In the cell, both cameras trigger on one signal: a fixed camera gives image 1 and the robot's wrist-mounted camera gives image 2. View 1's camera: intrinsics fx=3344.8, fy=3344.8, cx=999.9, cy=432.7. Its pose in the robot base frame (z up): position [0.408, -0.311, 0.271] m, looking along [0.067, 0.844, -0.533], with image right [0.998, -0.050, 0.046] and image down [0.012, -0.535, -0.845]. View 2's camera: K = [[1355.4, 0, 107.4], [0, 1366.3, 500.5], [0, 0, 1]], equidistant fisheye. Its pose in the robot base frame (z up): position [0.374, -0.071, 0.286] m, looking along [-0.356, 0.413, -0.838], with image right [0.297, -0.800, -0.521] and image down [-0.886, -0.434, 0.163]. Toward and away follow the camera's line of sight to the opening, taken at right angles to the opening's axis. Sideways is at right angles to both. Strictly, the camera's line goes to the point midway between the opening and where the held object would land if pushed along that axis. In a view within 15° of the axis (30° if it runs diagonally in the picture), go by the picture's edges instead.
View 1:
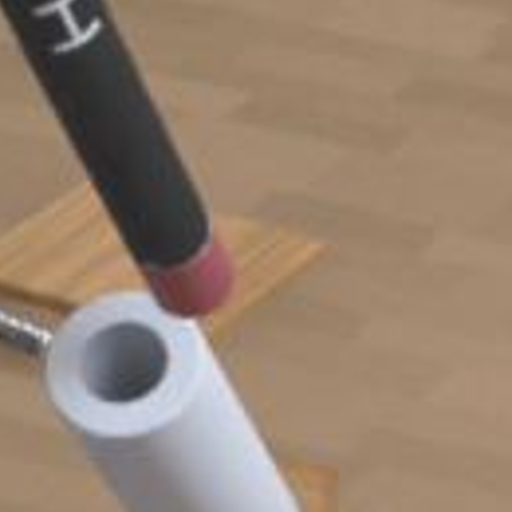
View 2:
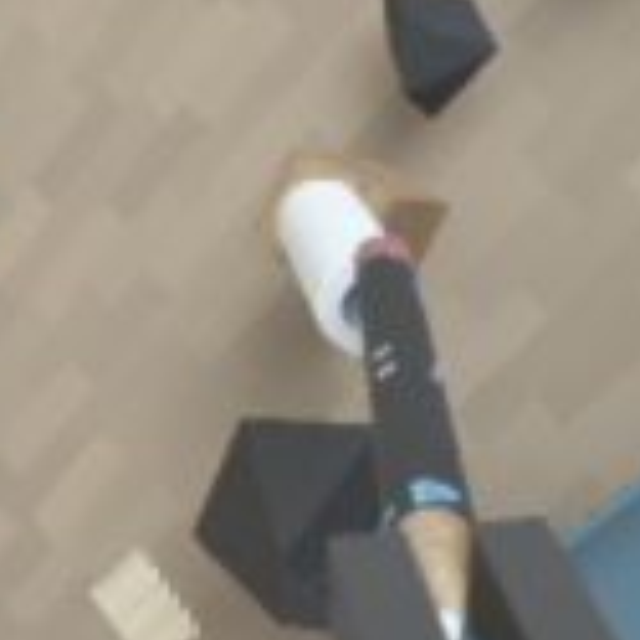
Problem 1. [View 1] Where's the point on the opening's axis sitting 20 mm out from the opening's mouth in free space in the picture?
[73, 281]
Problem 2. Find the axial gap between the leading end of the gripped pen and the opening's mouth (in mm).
9.8 mm
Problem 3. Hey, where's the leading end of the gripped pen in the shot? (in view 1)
[196, 287]
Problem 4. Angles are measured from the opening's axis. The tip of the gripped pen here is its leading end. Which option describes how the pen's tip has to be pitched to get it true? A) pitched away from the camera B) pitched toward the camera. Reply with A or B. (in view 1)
A
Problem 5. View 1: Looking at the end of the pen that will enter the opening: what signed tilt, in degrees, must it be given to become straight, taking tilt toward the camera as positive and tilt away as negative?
-7.7°
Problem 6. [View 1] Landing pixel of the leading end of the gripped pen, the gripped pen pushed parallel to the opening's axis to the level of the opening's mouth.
[217, 327]
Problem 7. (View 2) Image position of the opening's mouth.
[370, 306]
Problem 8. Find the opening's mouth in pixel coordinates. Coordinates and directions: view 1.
[123, 362]
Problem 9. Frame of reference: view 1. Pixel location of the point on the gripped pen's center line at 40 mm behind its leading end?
[78, 57]
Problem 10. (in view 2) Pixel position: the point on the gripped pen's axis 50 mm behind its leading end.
[405, 390]
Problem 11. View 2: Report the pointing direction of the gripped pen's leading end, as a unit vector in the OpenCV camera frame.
[0.13, -0.46, 0.88]
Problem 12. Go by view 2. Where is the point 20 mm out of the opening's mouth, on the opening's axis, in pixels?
[395, 350]
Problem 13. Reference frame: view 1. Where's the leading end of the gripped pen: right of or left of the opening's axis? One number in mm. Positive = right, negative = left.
+10.3
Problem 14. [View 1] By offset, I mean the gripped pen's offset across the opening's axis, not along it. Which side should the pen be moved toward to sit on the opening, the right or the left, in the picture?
left
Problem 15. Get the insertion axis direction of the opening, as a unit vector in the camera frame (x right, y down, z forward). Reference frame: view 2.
[-0.01, -0.45, 0.89]
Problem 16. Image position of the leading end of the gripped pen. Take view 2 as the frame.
[381, 260]
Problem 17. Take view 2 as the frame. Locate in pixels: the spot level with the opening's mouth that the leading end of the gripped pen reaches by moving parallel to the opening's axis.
[369, 242]
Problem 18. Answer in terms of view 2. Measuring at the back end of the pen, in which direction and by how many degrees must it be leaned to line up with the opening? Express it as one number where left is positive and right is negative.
-6.8°
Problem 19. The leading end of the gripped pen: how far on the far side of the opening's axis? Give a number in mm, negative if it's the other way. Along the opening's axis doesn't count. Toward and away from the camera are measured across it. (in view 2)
-9.0
